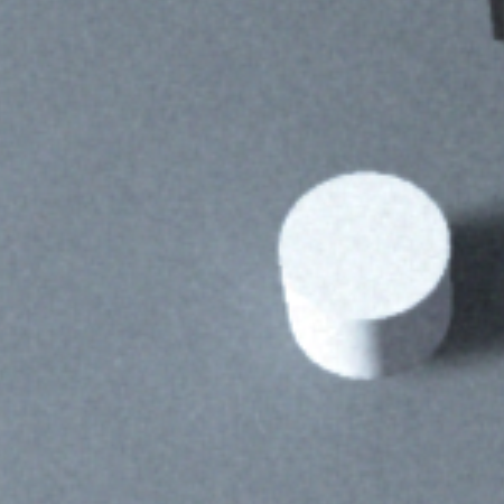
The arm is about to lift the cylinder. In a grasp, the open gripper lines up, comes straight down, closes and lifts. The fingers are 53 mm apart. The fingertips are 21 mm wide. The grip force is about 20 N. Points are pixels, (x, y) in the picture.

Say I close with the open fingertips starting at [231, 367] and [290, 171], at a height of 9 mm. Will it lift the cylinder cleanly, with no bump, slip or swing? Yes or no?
No
